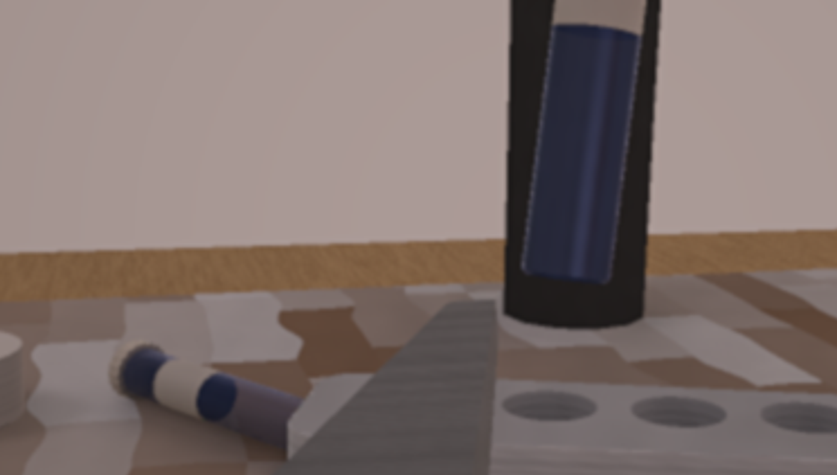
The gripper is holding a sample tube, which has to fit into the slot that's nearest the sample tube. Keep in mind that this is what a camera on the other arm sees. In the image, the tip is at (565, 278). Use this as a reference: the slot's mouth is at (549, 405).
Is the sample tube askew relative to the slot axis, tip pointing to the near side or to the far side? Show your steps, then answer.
If it were straight, the sample tube would be seen about 78° from end-on
It's seen about 87° from end-on
Its upper end leans 87 - 78 = 9° to the far side, so its tip points to the near side
Answer: near side

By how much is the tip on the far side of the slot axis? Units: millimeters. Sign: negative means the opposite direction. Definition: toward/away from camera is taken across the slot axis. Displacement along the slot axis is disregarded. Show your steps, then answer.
Tip at (565, 278), slot at (549, 405)
Gap along the axis ≈ 30.5 mm
Pushed straight in, it lands at (560, 411)
Its miss has a component of 5.9 px to the near side
Scale that way ≈ 1.41 px/mm
Offset = 5.9 / 1.41 = 4.2 mm
Answer: -4.2

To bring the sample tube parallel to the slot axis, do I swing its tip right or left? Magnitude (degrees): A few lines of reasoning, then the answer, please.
Tip at (565, 278)
50 mm back along its center line: (594, 50)
If it were straight, that would be at (573, 47)
The difference has a component of 21.2 px right
At about 4.66 px/mm, that's 21.2 / 4.66 = 4.5 mm
Its upper end leans asin(4.5 / 50) = 5° that way, so its tip points left
Answer: right, 5°
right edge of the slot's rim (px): (597, 407)
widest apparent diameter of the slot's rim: 95 px
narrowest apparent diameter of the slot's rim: 30 px
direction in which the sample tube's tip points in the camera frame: [-0.13, 0.99, 0.02]
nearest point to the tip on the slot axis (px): (554, 273)
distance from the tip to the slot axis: 4.9 mm
